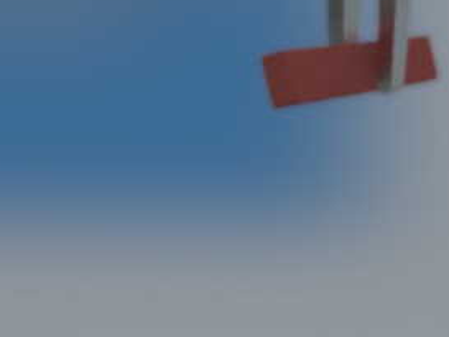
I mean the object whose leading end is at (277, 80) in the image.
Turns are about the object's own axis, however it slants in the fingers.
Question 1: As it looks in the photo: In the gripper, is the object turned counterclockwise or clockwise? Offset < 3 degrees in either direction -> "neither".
counterclockwise
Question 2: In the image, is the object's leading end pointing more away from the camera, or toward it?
toward
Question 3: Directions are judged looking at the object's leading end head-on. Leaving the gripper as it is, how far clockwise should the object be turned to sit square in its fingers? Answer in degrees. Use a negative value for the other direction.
17
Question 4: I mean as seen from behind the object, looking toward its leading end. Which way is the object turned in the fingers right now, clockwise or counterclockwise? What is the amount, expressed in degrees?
clockwise, 17 degrees
